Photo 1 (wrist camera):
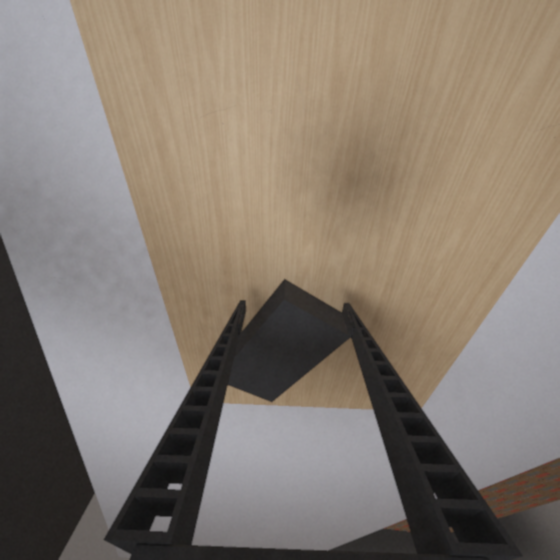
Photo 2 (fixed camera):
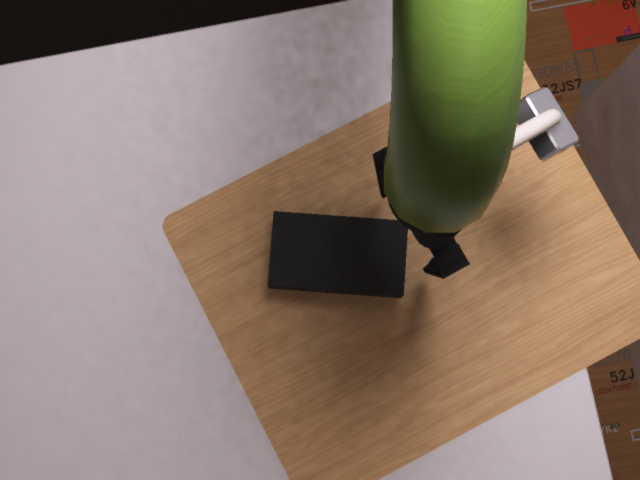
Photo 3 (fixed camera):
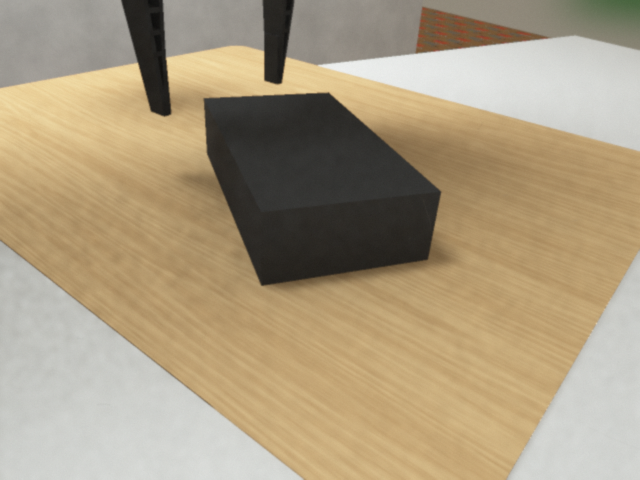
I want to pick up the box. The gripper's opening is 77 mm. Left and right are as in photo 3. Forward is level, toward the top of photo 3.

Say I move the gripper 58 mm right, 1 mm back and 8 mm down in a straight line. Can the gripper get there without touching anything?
No.
